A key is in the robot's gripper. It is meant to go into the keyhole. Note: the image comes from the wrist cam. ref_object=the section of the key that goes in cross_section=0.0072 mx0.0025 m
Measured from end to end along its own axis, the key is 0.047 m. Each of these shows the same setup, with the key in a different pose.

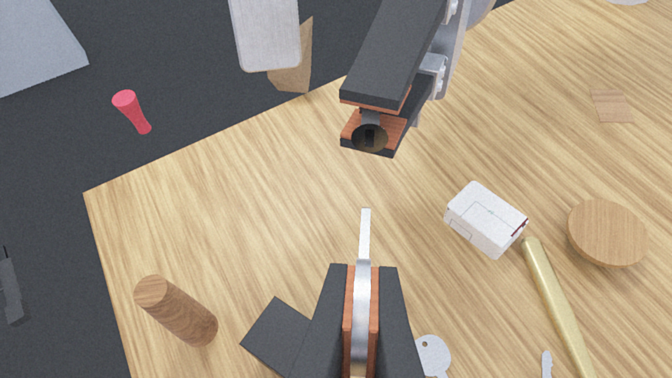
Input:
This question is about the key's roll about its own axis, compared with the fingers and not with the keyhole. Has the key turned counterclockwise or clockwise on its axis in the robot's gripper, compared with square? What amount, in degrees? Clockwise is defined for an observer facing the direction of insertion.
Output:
0 degrees
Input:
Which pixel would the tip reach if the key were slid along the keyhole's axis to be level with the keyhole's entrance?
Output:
(369, 138)
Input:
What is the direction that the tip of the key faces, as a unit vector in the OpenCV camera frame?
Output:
[0.09, -0.72, 0.68]

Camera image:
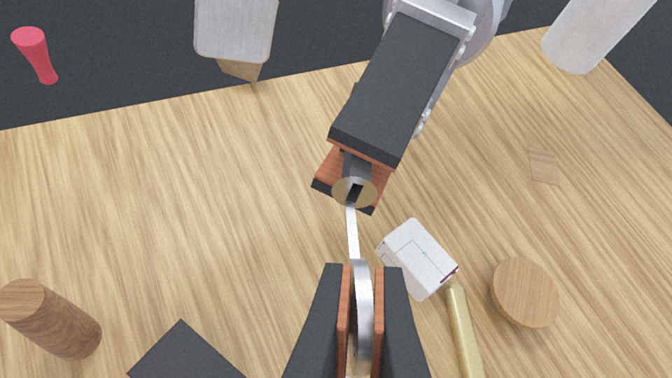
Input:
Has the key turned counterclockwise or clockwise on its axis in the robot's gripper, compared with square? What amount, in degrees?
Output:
clockwise, 4 degrees
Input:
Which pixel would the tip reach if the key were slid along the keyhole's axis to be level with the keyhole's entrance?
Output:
(348, 205)
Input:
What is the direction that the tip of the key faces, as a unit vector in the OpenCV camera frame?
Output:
[-0.05, -0.75, 0.66]

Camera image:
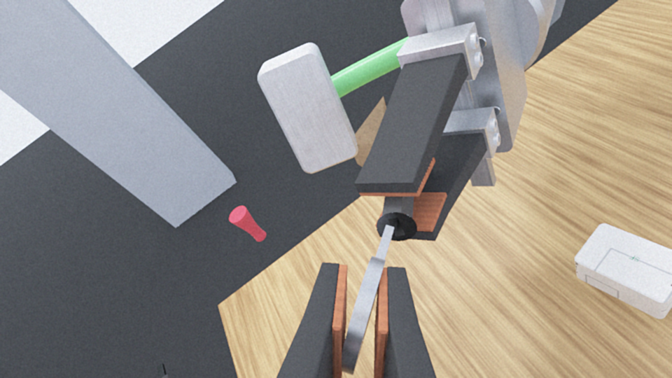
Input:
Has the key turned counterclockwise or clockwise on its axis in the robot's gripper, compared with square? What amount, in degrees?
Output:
clockwise, 7 degrees
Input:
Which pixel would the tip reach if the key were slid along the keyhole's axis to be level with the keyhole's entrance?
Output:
(391, 215)
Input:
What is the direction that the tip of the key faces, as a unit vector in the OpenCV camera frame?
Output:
[0.29, -0.51, 0.81]

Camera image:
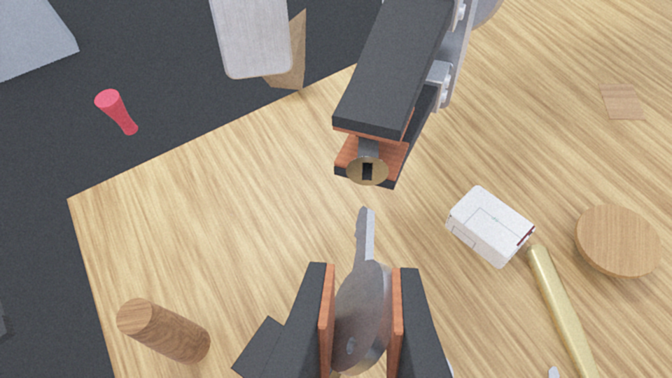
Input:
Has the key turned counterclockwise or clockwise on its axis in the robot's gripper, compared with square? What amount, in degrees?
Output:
clockwise, 31 degrees
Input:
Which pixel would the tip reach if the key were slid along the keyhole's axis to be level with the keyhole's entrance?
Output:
(365, 180)
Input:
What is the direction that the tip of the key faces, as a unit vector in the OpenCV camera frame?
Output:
[0.09, -0.72, 0.68]

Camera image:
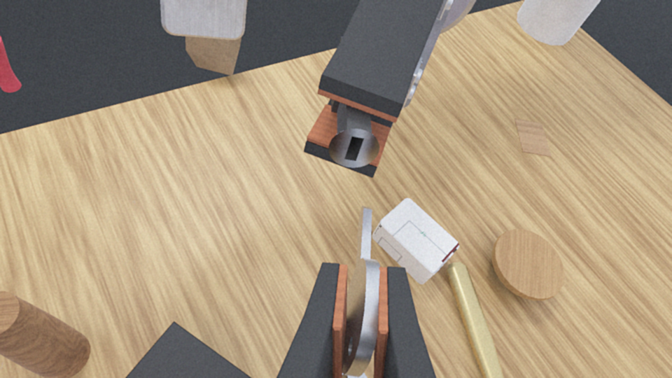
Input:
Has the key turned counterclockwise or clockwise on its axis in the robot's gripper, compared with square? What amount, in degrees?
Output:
clockwise, 13 degrees
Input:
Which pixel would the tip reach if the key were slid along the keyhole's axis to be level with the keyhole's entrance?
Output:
(365, 208)
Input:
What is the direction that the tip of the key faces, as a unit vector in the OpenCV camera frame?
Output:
[0.09, -0.72, 0.68]
